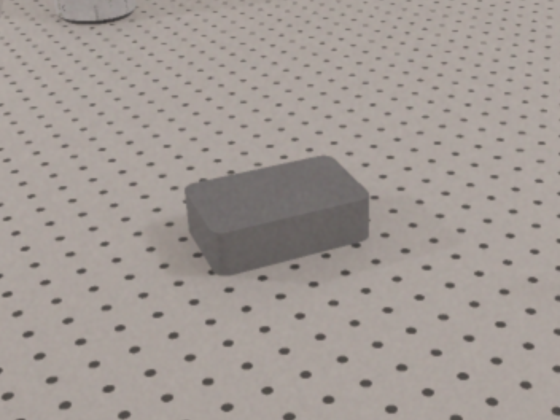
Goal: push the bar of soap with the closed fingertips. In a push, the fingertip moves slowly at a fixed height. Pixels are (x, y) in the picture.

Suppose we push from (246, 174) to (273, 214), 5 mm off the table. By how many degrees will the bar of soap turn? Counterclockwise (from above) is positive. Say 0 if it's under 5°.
0
